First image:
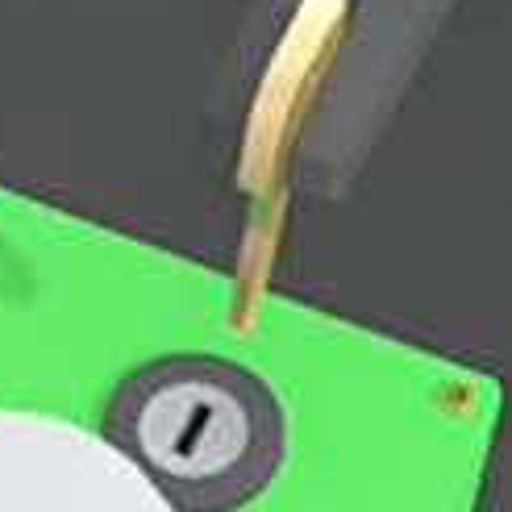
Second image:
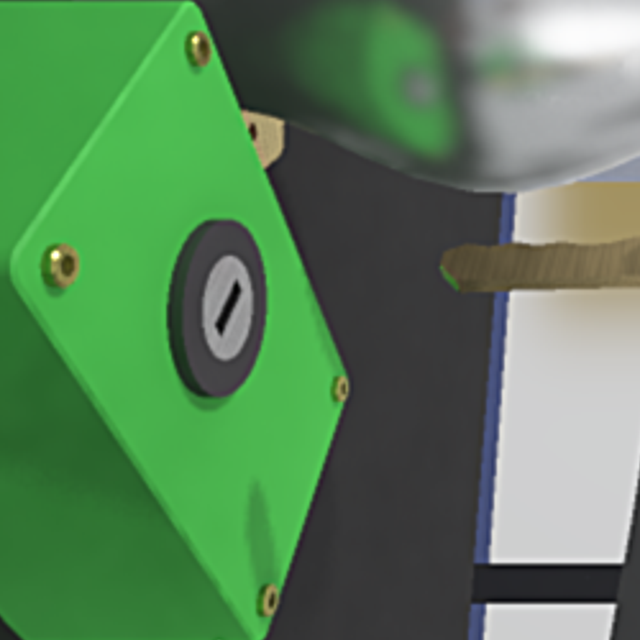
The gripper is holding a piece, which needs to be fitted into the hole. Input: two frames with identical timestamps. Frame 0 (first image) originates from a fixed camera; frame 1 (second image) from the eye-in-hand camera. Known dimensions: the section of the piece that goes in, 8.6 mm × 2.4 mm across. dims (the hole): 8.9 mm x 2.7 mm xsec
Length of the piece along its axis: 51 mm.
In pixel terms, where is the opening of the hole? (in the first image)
[193, 429]
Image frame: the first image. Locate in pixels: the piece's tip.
[238, 324]
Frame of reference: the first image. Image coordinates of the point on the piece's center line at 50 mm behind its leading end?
[304, 43]
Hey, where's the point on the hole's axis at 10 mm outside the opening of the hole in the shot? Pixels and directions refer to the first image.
[195, 388]
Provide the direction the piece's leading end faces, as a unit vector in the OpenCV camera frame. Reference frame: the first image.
[-0.10, 0.37, 0.93]
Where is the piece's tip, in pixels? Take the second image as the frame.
[444, 264]
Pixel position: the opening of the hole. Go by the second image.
[228, 307]
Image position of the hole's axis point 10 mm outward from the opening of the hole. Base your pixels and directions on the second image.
[299, 307]
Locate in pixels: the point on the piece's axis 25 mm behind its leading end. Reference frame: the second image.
[621, 258]
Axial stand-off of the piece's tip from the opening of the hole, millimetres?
31.2 mm
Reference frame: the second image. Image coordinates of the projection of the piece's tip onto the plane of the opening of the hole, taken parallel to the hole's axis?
[219, 264]
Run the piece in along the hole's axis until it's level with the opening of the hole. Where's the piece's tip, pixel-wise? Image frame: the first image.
[228, 460]
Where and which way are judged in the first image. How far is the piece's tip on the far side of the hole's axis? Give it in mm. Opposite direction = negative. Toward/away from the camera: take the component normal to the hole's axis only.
-4.5
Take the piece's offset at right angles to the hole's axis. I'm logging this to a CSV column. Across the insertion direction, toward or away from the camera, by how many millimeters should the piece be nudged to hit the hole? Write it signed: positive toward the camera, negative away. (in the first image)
-4.5
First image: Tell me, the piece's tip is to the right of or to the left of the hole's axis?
right
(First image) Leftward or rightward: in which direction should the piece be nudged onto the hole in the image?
Leftward
